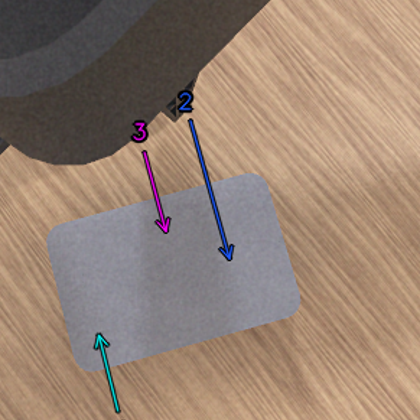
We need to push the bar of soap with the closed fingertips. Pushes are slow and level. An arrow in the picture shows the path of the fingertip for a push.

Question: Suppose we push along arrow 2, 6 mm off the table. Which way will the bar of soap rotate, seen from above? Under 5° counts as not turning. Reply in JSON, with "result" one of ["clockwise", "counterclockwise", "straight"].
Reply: {"result": "clockwise"}
